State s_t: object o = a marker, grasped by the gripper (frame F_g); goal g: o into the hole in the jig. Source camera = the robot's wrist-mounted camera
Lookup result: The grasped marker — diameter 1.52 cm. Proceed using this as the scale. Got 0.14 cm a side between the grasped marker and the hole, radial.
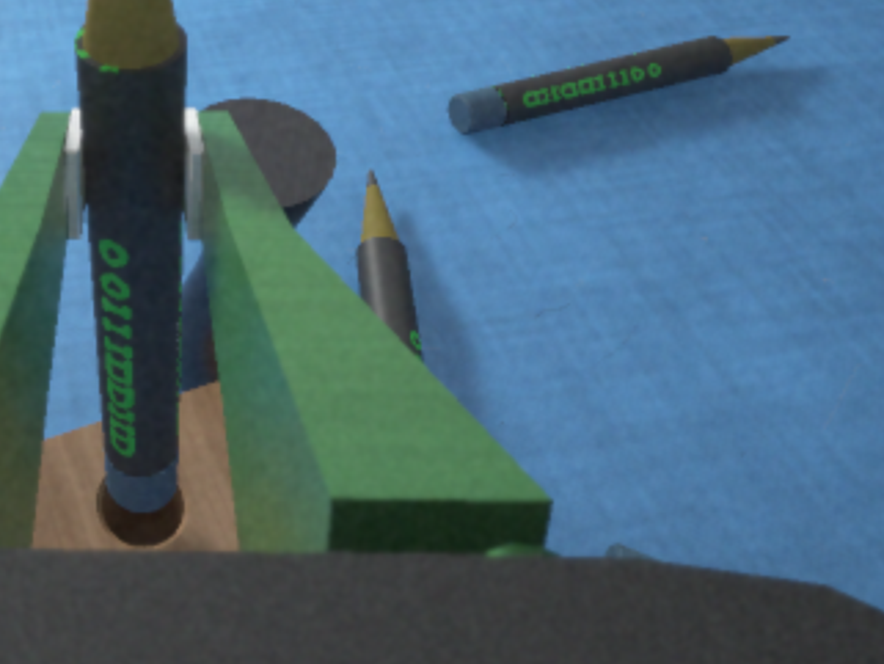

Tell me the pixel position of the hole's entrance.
(142, 502)

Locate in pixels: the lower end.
(141, 479)

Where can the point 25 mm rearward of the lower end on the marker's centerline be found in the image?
(140, 412)

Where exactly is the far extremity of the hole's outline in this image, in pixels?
(143, 462)

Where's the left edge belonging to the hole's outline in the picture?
(101, 500)

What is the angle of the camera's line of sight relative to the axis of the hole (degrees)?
24.9 degrees

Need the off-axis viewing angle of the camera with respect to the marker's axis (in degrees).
28.5 degrees

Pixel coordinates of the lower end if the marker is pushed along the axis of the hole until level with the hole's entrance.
(141, 497)

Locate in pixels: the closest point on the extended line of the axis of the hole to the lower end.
(143, 484)

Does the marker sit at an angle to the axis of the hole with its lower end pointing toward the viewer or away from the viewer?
toward

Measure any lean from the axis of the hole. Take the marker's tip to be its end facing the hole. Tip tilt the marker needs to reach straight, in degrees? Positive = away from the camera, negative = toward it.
+2.5°

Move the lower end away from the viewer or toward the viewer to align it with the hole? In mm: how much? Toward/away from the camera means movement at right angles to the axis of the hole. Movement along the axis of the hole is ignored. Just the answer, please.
toward, 1.0 mm

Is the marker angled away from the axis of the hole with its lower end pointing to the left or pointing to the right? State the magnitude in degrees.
right, 1.0 degrees
